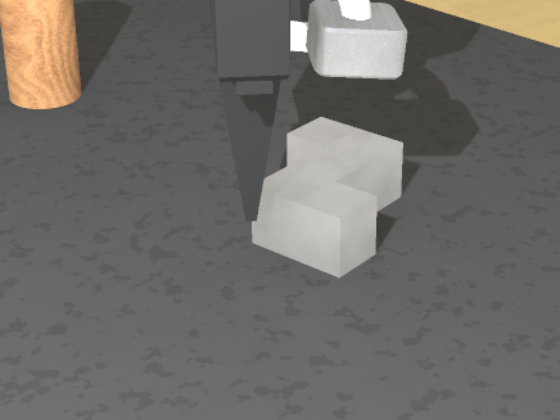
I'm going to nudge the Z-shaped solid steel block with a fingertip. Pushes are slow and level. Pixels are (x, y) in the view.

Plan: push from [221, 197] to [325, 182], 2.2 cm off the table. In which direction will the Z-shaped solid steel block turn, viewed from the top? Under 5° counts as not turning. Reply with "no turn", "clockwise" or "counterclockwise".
counterclockwise
